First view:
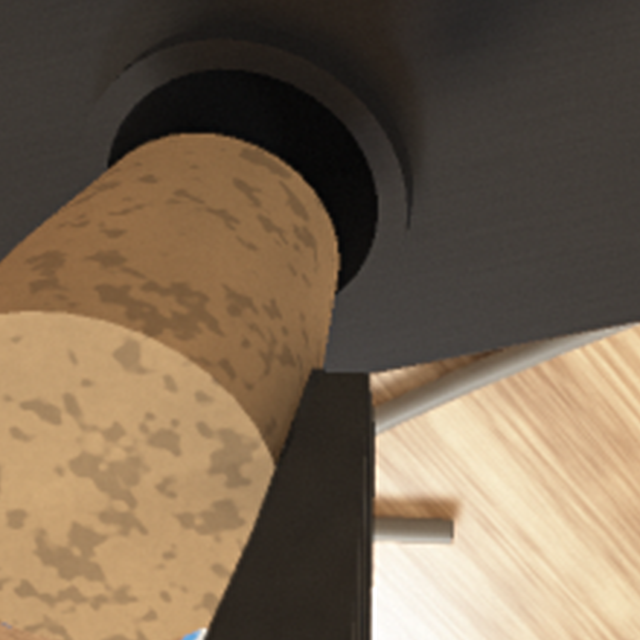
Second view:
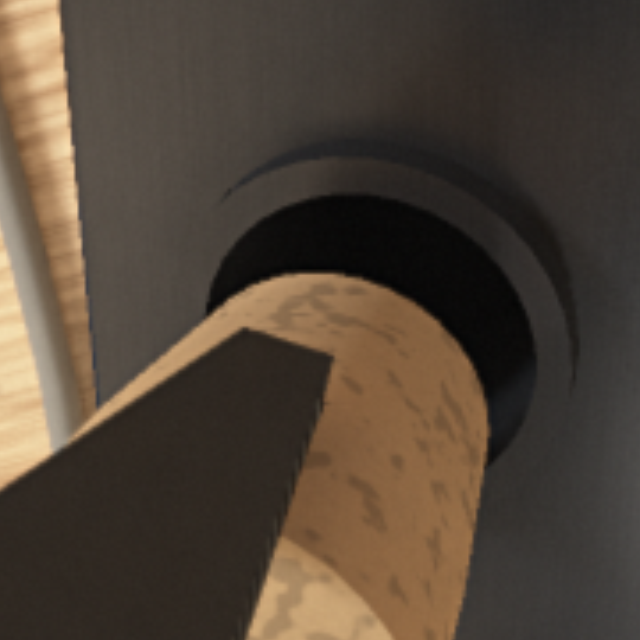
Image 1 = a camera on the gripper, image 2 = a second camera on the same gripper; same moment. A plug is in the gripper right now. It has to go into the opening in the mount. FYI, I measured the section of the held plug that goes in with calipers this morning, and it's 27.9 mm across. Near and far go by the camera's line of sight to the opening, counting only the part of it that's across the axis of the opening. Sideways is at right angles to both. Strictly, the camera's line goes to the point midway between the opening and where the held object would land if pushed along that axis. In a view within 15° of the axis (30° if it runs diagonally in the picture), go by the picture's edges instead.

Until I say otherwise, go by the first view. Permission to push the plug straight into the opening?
Yes. It's lined up and straight, so guide it straight in.
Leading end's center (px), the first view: x=214, y=250
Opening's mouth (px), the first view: x=242, y=199
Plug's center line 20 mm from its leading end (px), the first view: x=155, y=354
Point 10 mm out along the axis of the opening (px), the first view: x=219, y=241
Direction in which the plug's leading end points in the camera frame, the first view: [0.02, -0.50, 0.86]
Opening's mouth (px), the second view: x=371, y=353
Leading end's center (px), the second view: x=336, y=416
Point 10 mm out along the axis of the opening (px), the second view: x=342, y=404
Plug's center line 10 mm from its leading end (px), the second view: x=303, y=475
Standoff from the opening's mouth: 1.21 cm
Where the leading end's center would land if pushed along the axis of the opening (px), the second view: x=371, y=353
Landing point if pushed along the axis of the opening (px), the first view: x=243, y=199
